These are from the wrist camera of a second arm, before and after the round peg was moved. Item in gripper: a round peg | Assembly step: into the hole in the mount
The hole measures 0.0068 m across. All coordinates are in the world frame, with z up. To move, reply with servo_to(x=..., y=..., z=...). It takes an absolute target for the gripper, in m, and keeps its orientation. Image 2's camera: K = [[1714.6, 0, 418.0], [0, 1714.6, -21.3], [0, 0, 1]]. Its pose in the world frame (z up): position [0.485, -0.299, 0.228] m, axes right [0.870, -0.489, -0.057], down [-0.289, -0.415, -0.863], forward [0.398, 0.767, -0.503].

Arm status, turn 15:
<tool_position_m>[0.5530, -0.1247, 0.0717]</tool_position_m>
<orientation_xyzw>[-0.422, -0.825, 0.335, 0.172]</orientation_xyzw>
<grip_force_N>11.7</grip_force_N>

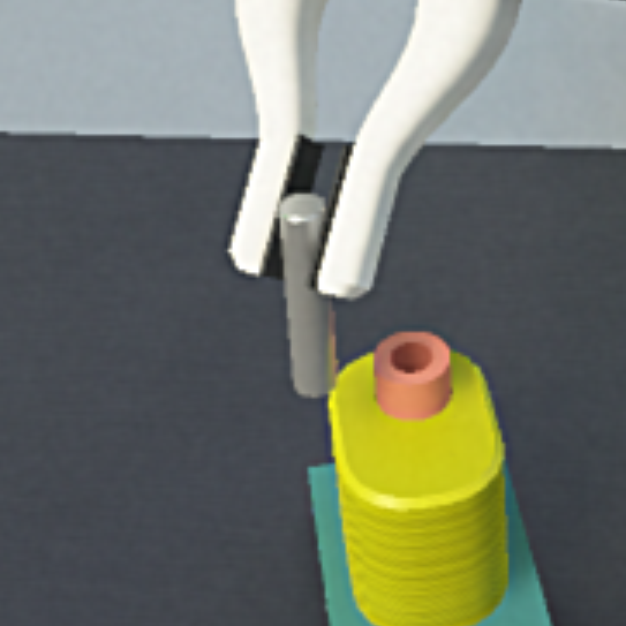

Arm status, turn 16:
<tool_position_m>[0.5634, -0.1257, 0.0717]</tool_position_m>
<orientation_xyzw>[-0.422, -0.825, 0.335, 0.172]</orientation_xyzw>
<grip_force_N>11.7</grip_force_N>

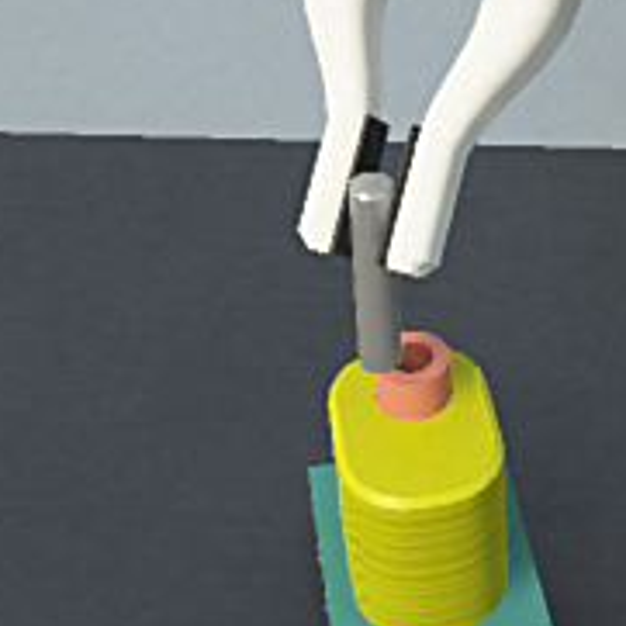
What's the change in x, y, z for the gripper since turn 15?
[0.0104, -0.0010, 0.0000]
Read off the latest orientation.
[-0.422, -0.825, 0.335, 0.172]
